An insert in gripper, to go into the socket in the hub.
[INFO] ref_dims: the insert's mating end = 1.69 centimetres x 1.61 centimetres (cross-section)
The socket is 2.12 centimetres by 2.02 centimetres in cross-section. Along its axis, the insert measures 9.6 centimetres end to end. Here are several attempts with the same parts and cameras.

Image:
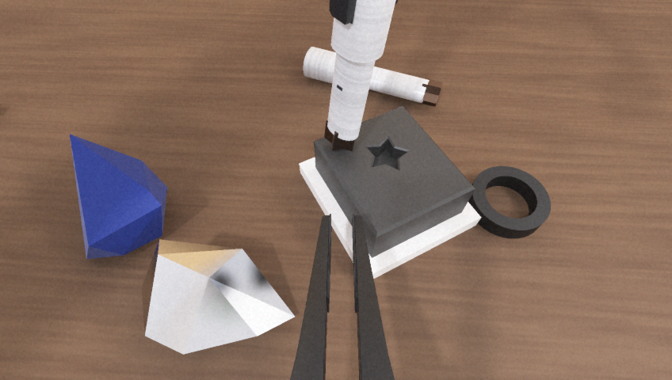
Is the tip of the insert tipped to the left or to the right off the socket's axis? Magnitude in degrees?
6° left
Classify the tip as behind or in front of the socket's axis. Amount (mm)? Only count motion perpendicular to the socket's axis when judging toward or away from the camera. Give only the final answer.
2.7 mm behind
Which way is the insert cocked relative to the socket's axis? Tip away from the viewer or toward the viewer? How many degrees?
5° toward
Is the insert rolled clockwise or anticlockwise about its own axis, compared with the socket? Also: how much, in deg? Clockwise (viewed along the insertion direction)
14° anticlockwise
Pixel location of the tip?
(340, 141)
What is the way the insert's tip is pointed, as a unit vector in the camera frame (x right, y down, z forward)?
[-0.11, 0.59, 0.80]

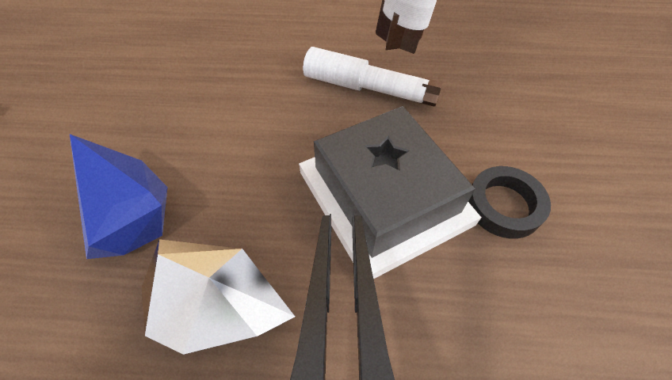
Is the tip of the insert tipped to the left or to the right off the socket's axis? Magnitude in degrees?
6° left
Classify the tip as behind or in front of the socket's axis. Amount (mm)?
5.0 mm in front
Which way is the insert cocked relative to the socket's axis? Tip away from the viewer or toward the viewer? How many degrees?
5° toward
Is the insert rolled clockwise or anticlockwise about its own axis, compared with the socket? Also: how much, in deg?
6° anticlockwise
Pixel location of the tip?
(398, 41)
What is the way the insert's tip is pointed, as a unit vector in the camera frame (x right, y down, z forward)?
[-0.11, 0.59, 0.80]

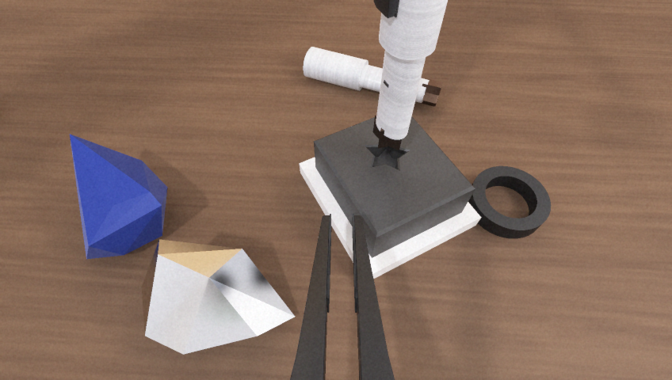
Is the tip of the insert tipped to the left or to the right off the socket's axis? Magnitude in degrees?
0°
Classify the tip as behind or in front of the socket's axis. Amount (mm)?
0.0 mm
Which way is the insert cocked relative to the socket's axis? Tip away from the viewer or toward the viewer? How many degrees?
0°
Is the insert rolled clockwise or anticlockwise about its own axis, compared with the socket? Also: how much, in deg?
0°
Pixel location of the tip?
(389, 138)
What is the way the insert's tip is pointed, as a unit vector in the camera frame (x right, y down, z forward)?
[0.00, 0.54, 0.84]
